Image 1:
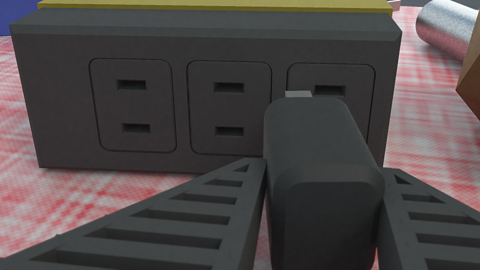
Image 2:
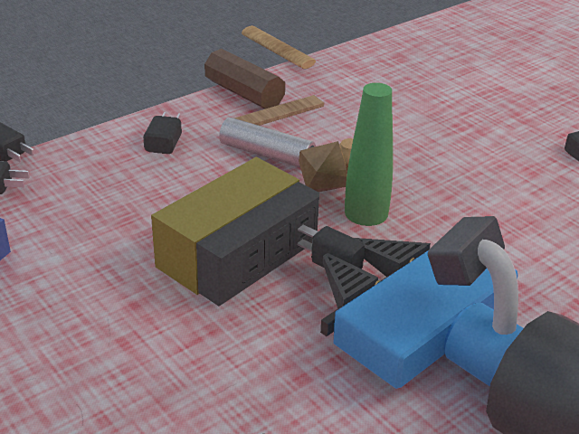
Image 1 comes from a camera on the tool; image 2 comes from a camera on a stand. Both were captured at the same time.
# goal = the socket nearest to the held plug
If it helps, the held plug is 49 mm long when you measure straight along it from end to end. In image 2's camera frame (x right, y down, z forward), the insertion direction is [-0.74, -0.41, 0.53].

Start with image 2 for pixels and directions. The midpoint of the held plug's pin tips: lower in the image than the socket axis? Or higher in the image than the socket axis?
lower
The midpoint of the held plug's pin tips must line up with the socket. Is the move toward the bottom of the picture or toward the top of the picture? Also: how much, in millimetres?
5.6 mm up
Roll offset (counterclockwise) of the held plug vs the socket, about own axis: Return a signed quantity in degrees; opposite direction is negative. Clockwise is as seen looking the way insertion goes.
0
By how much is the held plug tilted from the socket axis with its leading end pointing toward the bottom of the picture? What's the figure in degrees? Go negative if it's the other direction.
4
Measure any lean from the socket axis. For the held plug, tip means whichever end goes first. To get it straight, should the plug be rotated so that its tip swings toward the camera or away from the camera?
Away from the camera
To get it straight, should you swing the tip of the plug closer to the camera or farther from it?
farther
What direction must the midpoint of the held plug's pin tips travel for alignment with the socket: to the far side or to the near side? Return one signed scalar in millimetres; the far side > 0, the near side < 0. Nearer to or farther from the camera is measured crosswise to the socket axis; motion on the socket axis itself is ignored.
6.1
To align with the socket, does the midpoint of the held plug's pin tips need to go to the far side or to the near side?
far side
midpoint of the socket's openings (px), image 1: (327, 113)
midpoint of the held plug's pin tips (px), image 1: (296, 116)
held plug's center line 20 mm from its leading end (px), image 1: (306, 153)
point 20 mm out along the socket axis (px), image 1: (334, 150)
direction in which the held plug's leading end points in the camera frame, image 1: [-0.01, -0.45, 0.89]
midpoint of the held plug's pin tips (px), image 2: (299, 234)
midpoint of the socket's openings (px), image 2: (304, 228)
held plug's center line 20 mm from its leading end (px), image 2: (323, 245)
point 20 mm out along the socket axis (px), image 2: (326, 240)
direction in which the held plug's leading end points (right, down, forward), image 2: [-0.80, -0.37, 0.47]
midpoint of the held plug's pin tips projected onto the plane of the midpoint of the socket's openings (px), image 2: (296, 232)
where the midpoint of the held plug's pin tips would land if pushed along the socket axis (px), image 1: (296, 111)
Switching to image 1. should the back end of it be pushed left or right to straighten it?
left
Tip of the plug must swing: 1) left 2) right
2
